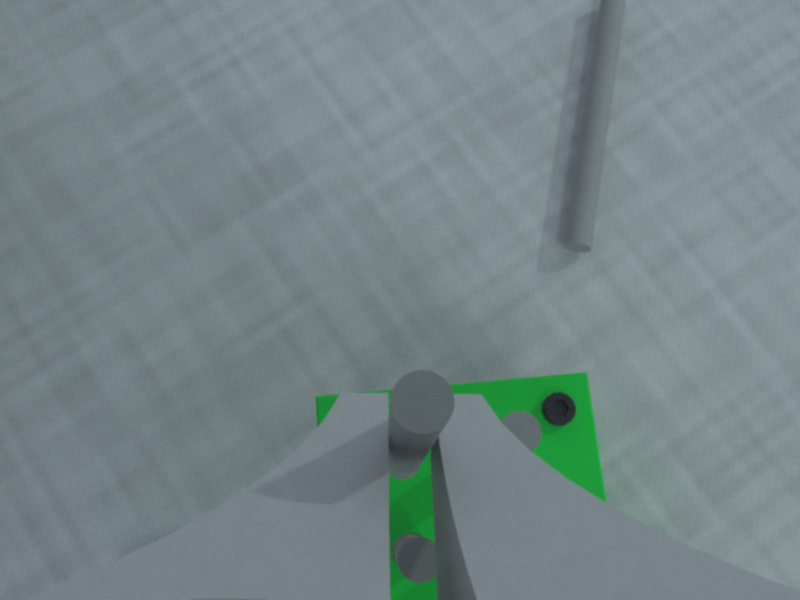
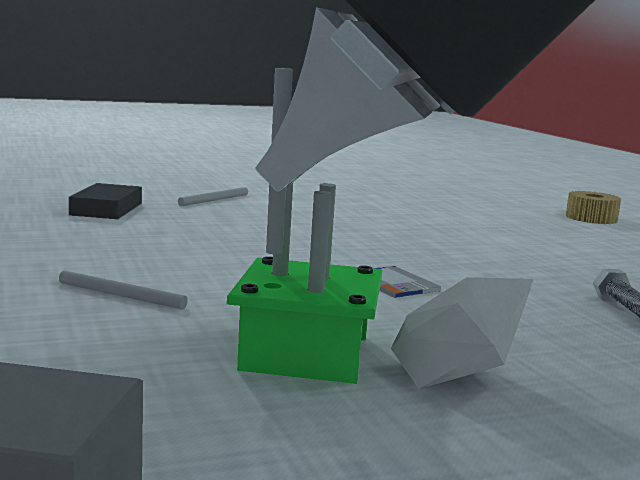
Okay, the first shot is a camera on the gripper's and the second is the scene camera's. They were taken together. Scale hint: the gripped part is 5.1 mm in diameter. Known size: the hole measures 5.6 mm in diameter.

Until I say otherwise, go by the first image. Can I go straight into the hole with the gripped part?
Yes. It's lined up and straight, so push it straight in.

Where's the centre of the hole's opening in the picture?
(402, 460)

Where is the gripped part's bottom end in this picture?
(404, 455)

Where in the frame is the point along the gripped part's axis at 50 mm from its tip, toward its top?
(420, 408)

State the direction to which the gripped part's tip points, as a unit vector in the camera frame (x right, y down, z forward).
[-0.02, 0.25, 0.97]

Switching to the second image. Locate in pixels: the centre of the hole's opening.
(272, 285)

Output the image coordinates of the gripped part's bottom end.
(274, 252)

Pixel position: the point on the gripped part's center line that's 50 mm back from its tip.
(283, 82)

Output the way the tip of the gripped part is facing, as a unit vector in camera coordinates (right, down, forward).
[-0.06, 0.97, 0.24]

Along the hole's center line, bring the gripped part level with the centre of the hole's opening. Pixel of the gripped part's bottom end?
(272, 285)

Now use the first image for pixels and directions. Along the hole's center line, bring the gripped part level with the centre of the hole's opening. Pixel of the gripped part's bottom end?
(403, 460)
